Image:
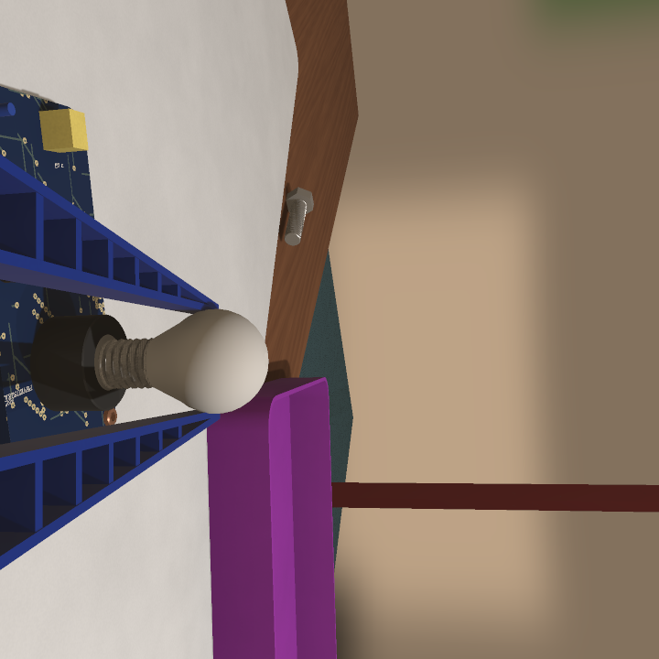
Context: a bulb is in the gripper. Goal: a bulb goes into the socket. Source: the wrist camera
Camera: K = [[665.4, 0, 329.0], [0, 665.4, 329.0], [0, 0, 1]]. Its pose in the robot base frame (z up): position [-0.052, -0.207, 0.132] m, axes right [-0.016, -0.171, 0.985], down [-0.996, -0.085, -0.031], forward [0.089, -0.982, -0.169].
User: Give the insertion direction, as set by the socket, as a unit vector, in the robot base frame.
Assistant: [0.00, 0.00, -1.00]
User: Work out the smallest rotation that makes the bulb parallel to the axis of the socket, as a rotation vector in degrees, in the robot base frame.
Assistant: [0, 0, 0]
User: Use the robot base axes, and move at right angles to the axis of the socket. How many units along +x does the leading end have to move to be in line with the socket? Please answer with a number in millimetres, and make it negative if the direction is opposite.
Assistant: 1
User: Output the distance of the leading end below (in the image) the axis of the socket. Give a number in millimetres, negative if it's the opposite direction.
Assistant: 1
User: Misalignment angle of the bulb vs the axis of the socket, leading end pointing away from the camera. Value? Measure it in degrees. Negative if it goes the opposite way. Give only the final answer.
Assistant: 0
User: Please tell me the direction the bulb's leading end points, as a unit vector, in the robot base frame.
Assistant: [-0.01, 0.00, -1.00]
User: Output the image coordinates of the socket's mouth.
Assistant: (108, 362)
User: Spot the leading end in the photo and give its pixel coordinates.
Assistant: (109, 364)
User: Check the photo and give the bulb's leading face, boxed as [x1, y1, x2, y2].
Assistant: [97, 340, 121, 388]
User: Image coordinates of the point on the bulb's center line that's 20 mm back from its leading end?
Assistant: (177, 362)
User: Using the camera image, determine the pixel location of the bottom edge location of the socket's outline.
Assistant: (109, 390)
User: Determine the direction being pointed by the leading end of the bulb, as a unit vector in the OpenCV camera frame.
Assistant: [-0.98, 0.04, 0.17]
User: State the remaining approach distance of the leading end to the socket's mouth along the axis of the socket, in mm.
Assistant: 0 mm
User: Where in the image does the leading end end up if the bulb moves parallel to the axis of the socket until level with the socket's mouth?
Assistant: (108, 364)
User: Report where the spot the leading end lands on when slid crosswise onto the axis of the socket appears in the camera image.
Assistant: (109, 362)
